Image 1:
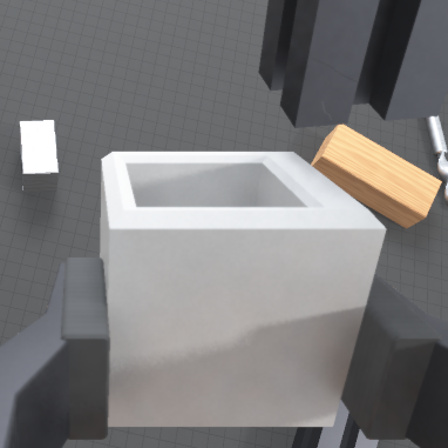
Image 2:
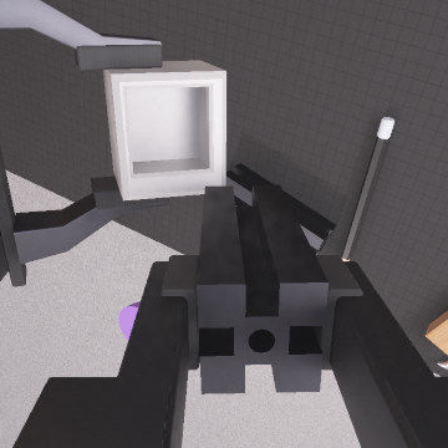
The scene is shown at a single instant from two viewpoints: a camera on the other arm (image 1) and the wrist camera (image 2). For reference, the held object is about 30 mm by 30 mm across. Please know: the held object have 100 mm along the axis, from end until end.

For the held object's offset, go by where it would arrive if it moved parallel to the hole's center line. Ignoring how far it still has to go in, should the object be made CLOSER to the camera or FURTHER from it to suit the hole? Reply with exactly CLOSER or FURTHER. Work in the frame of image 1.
CLOSER
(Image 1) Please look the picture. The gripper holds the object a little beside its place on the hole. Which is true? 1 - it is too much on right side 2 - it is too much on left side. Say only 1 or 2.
1
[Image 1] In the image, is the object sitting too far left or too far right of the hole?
Right
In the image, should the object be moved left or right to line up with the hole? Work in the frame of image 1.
Left
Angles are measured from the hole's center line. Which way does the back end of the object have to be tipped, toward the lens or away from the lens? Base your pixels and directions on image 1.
Away from the lens
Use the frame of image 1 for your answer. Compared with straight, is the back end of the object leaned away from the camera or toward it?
Toward the camera
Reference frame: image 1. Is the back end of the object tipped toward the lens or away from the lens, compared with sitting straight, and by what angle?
Toward the lens, 15°
